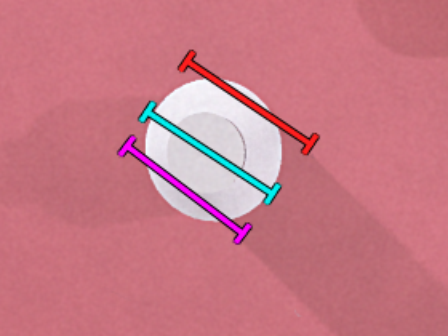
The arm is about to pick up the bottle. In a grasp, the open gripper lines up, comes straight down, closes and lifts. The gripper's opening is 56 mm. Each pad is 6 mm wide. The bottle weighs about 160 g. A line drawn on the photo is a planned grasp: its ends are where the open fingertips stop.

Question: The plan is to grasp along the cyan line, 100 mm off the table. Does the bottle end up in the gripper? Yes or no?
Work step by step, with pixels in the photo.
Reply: Open fingertips: [147, 111] and [272, 193]
Way in: clear.
The fingers overlap it by 18 mm from their tips.
Width at the pads: 27 mm
Once gripped, the pads press on it head-on.
Weight: about 160 g
Center of mass: [219, 151], 0 mm horizontally from the middle of where it's gripped
The pads can hold that.
Answer: Yes
